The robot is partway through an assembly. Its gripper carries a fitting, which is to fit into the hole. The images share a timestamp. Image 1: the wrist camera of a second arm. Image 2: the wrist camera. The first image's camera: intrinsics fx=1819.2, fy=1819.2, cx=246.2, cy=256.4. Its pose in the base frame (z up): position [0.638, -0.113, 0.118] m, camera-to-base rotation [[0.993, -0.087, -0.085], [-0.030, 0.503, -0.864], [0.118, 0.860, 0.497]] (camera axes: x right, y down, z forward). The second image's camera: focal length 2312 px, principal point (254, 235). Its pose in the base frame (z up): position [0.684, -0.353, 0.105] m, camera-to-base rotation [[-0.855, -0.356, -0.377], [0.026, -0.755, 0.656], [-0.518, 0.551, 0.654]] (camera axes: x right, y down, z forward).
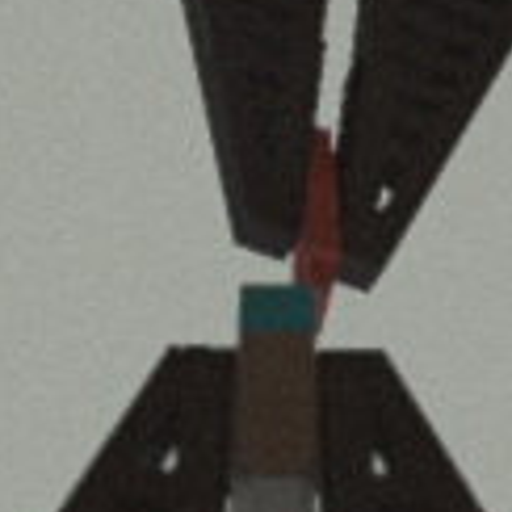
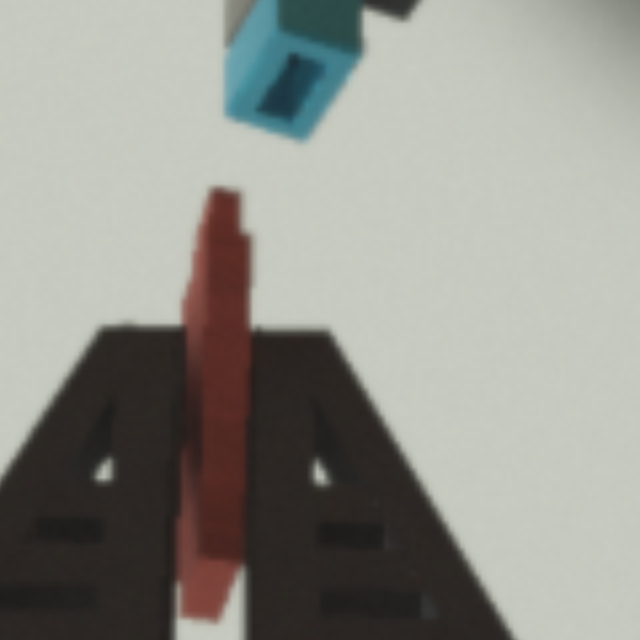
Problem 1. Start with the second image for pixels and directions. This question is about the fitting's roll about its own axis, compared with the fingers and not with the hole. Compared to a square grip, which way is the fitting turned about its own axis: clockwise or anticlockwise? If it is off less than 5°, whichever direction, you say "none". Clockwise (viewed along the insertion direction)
clockwise
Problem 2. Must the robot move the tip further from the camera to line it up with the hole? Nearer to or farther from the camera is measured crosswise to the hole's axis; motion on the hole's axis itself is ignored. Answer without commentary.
no
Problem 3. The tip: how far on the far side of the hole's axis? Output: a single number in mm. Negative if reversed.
2.7
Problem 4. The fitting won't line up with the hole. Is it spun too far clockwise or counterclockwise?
It's spun 11.1° too far counterclockwise.
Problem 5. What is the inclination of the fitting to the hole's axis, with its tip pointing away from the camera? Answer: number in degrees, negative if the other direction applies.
0.0
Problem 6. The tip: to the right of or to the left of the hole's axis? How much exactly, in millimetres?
left, 4.9 mm
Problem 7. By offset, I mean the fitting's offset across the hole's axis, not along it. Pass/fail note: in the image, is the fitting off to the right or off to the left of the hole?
Off to the left
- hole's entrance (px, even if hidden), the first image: (277, 328)
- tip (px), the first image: (315, 312)
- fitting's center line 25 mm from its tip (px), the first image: (313, 174)
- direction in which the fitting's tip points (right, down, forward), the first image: [-0.02, 0.54, -0.84]
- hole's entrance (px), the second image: (292, 88)
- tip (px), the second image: (218, 213)
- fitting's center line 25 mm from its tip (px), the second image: (211, 526)
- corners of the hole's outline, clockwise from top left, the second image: (292, 54), (329, 66), (293, 122), (257, 110)
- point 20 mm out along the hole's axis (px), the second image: (294, 313)
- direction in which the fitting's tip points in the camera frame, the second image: [0.00, -0.73, 0.68]
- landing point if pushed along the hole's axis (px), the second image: (220, 117)
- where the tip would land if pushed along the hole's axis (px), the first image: (315, 371)
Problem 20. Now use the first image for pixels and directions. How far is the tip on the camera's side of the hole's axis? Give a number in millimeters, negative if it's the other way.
-4.5
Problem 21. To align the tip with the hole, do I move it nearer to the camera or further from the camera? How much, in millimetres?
nearer, 4.5 mm
